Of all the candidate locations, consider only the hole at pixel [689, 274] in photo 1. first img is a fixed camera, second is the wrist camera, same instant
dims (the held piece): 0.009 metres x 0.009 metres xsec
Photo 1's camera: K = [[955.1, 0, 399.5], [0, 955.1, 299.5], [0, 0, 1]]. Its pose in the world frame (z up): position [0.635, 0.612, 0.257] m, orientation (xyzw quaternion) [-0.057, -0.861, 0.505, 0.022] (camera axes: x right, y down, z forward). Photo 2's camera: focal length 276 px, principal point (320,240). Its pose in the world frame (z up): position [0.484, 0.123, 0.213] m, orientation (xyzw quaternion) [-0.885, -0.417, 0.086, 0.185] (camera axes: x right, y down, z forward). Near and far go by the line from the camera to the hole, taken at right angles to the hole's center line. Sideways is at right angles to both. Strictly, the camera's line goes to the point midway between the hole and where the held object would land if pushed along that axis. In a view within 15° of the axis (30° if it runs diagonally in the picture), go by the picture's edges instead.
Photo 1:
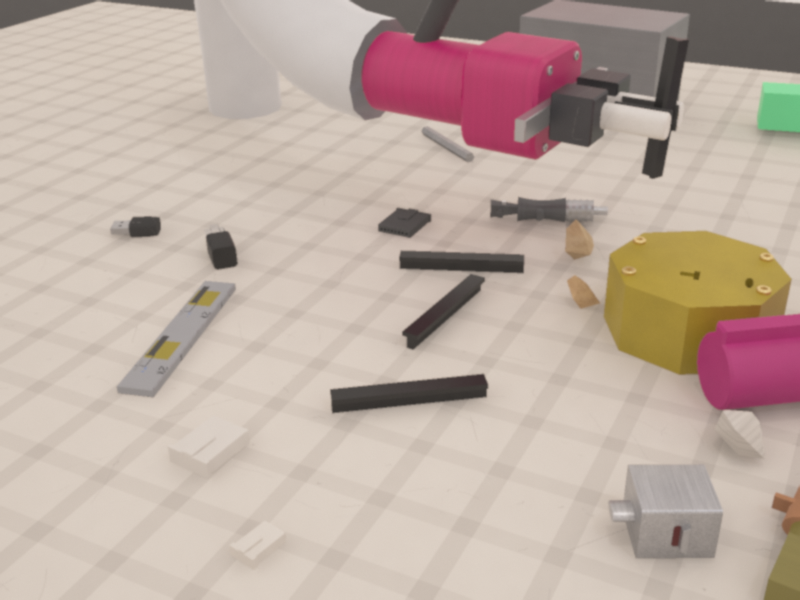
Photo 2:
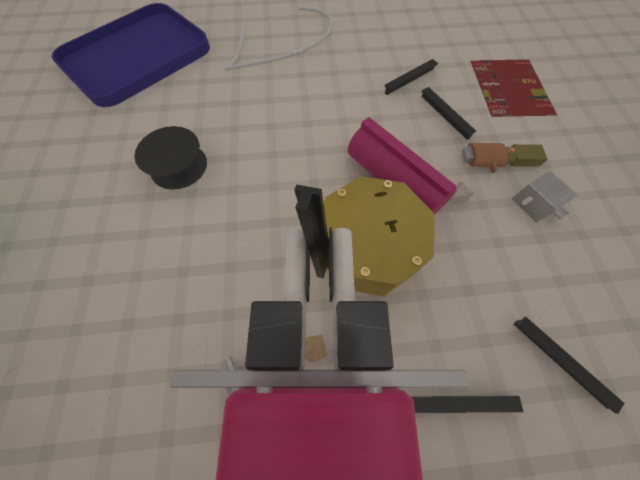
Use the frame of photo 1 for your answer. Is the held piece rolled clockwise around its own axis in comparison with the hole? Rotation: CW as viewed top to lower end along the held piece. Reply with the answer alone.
Yes

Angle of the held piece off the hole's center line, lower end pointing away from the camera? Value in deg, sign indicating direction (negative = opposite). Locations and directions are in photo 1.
-4

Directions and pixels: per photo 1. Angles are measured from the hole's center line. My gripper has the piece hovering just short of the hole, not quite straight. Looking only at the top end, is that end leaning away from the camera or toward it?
Away from the camera.

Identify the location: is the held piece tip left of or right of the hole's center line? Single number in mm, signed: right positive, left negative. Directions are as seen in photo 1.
-25.4

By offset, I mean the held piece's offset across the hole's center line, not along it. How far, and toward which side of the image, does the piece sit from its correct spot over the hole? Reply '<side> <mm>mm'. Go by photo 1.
left 25.4mm

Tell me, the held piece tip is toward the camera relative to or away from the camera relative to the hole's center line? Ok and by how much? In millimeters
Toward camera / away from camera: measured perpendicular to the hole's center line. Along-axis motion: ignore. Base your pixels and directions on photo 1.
59.3 mm away

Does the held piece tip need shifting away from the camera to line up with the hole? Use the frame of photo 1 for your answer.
No
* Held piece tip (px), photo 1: (650,175)
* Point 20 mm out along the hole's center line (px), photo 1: (695,237)
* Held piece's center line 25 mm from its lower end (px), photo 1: (659,129)
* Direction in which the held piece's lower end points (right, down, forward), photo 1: [-0.06, 0.90, 0.44]
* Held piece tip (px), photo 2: (322,270)
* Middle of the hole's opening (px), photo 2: (392,226)
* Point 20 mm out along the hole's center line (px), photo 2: (399,212)
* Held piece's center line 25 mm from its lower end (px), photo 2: (318,253)
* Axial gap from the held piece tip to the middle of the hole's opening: 26.1 mm
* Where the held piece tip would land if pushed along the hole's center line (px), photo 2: (322,282)
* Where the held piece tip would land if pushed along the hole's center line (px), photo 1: (645,220)

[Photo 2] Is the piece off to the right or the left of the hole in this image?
The left
